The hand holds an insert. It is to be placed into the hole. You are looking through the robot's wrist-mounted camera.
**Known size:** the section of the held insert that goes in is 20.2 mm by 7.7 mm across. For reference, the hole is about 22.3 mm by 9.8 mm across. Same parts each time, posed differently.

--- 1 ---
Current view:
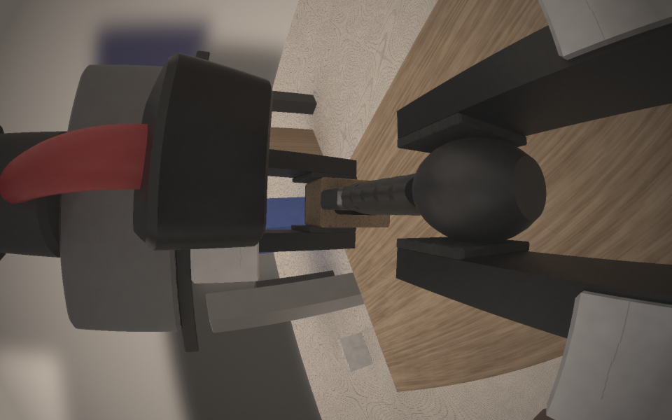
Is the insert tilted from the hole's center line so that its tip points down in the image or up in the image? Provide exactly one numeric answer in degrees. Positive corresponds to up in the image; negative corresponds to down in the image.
1
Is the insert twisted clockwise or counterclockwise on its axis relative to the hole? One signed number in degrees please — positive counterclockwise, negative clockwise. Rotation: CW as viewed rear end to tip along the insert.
0
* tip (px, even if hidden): x=342, y=200
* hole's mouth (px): x=357, y=203
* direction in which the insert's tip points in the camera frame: [-0.46, 0.01, 0.89]

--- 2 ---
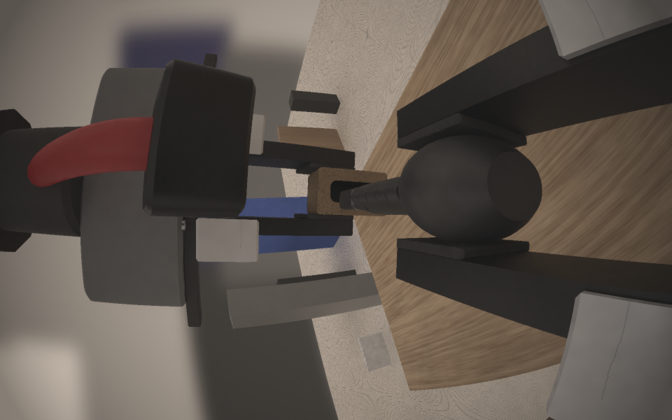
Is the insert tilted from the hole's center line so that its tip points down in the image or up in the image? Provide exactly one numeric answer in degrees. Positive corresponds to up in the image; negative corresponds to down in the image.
0
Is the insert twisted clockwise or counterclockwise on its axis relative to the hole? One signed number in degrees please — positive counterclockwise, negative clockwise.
1
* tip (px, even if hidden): x=362, y=201
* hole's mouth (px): x=354, y=192
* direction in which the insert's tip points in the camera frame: [-0.28, 0.01, 0.96]

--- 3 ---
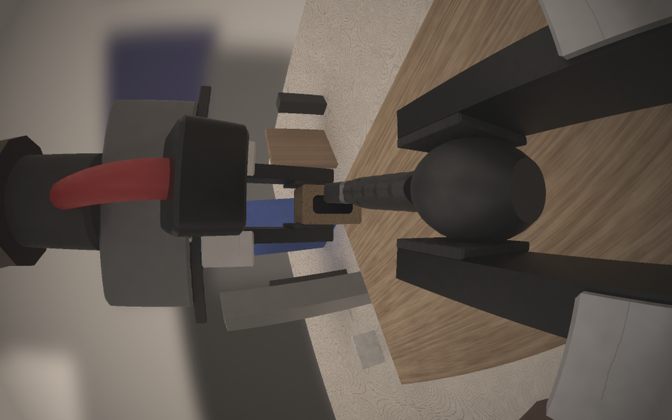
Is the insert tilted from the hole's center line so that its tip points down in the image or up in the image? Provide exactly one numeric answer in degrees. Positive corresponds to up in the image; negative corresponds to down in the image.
4
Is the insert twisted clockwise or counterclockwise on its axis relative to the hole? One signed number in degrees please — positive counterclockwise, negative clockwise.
-1
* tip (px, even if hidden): x=345, y=194
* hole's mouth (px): x=333, y=204
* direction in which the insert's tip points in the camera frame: [-0.43, -0.04, 0.90]

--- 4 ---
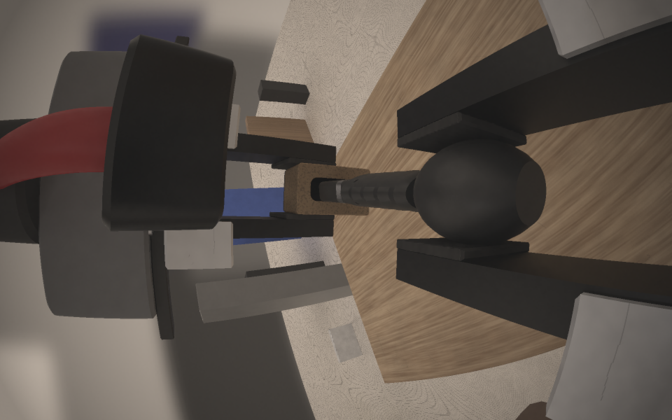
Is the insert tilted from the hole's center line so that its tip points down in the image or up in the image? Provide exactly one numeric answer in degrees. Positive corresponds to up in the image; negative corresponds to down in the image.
3
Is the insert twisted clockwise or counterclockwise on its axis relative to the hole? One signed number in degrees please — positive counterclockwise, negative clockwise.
9
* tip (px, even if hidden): x=341, y=189
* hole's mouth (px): x=335, y=190
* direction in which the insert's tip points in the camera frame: [-0.47, -0.07, 0.88]
